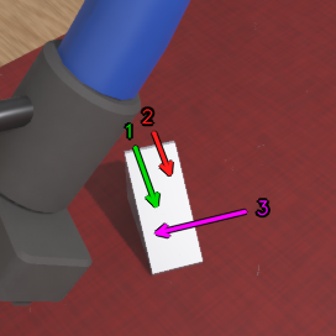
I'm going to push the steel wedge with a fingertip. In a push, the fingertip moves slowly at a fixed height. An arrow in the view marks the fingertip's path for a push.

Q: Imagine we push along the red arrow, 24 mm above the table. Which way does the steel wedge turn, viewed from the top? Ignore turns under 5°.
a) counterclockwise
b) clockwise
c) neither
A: b
